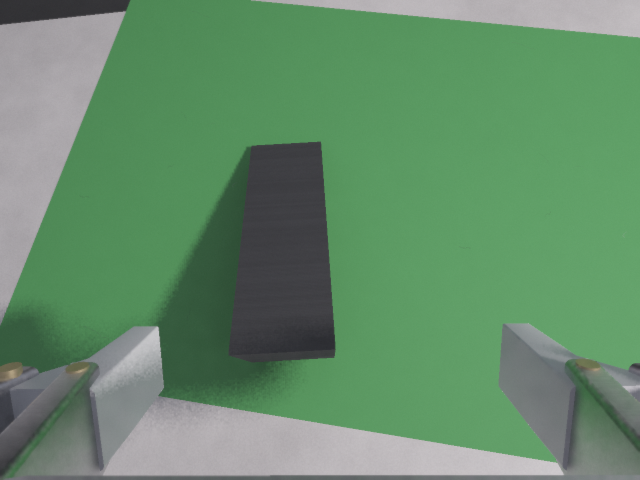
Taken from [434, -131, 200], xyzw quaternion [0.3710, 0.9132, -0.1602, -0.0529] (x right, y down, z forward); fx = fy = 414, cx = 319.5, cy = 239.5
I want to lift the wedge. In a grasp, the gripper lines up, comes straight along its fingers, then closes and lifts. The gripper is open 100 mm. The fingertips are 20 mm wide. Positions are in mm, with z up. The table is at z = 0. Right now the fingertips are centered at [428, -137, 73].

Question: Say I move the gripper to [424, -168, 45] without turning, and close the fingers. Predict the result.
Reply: It's held firmly, and lifts cleanly.

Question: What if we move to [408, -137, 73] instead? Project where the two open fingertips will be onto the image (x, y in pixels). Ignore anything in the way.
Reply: [214, 310] and [542, 307]

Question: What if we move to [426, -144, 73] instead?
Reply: [153, 334] and [486, 332]

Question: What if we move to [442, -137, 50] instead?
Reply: [154, 391] and [448, 389]
